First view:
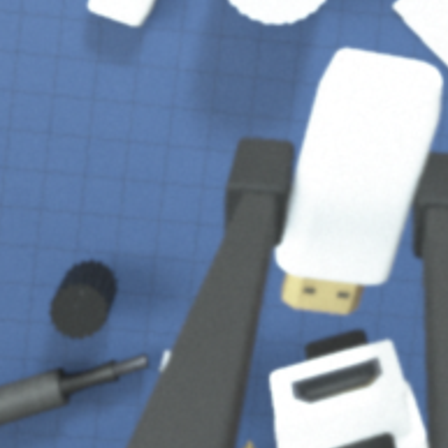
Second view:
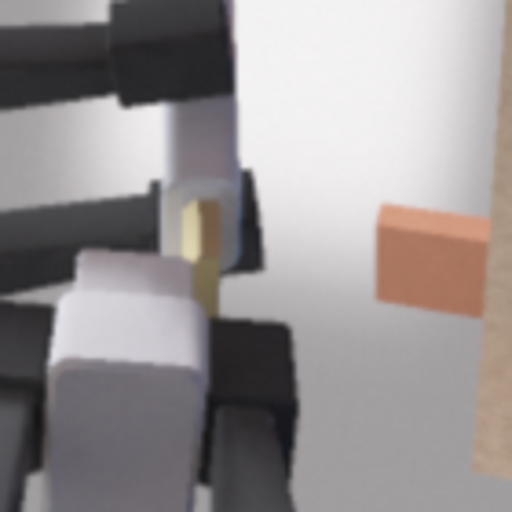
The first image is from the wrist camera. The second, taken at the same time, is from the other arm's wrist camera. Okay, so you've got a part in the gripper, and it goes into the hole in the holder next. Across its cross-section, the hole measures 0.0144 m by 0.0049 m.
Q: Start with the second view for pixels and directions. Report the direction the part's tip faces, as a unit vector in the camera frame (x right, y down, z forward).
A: [-0.02, 0.71, -0.70]

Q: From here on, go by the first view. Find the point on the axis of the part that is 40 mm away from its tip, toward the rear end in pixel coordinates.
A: [376, 112]

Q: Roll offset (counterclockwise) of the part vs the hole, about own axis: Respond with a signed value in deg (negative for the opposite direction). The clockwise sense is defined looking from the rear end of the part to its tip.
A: -4

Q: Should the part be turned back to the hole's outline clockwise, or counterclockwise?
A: counterclockwise

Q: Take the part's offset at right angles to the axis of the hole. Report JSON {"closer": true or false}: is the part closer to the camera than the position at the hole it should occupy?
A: {"closer": false}

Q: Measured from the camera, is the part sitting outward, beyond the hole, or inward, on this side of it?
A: Outward

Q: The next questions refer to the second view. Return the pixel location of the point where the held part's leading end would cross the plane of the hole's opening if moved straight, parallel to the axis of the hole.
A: [201, 340]

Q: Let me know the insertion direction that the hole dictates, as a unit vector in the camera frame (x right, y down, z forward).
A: [-0.04, 0.35, -0.93]

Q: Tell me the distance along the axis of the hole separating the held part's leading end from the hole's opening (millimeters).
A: 10.7 mm

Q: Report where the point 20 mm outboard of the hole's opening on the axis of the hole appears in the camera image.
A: [136, 248]

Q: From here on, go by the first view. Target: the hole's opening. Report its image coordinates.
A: [337, 382]

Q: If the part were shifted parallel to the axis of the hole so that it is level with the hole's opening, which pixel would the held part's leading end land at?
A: [330, 349]

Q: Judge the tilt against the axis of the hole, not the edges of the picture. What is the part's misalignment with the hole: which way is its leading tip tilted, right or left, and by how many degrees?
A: Left, 24 degrees

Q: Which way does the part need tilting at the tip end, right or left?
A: Right

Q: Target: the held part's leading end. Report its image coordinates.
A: [319, 303]

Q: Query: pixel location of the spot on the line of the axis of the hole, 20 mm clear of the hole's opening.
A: [315, 292]

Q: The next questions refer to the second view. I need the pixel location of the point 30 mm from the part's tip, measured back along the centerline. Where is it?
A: [200, 102]

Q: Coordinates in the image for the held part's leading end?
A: [201, 291]

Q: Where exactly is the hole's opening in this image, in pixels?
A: [130, 337]
